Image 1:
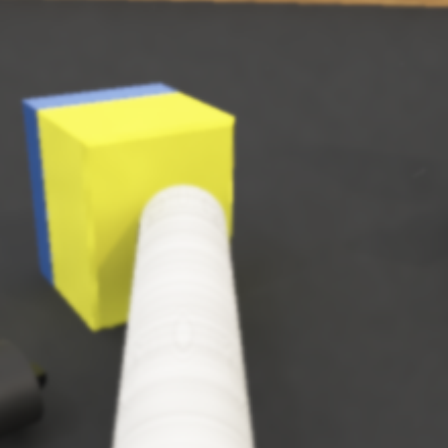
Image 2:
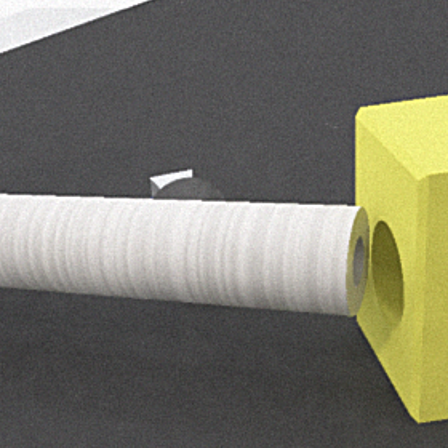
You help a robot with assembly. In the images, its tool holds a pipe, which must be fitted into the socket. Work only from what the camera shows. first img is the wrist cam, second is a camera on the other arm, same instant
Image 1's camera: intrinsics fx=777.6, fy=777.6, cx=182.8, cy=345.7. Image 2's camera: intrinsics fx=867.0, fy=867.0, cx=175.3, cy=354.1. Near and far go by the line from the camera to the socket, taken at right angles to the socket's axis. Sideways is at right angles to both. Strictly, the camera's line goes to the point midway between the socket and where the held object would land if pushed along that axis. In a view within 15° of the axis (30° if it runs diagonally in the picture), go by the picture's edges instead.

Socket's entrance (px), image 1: [175, 231]
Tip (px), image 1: [183, 226]
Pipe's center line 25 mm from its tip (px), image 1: [183, 267]
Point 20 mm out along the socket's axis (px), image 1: [210, 258]
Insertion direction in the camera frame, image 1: [-0.47, -0.45, 0.76]
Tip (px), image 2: [358, 261]
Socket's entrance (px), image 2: [386, 275]
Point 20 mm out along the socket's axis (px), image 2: [293, 288]
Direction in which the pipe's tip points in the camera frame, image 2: [0.92, 0.10, -0.39]
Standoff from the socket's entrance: 6.0 mm
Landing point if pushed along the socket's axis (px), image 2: [386, 257]
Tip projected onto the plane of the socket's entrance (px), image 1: [173, 219]

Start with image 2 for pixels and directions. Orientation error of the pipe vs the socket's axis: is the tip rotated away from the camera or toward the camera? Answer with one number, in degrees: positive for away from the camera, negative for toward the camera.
-25

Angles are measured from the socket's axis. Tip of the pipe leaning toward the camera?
Yes

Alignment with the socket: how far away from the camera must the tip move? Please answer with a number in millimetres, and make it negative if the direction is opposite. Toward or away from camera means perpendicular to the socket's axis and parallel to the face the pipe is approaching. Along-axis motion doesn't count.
1.3

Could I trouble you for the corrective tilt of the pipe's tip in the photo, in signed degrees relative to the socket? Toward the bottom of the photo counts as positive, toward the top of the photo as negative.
-12°

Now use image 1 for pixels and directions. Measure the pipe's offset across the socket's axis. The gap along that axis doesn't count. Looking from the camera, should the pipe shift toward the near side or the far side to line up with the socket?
Far side

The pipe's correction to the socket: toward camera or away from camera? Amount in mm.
Away from camera, 3.0 mm.
